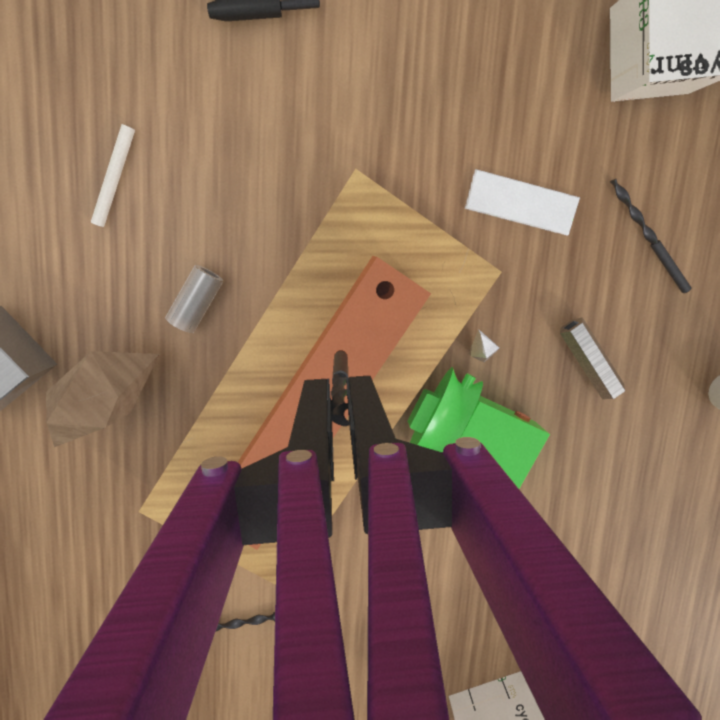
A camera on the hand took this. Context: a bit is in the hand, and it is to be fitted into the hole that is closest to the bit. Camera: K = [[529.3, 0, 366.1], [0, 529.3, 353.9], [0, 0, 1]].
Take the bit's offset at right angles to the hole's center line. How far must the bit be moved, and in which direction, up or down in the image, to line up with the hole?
6.0 mm down

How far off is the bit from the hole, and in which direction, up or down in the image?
6.0 mm up

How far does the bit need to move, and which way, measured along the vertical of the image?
6.0 mm toward the bottom
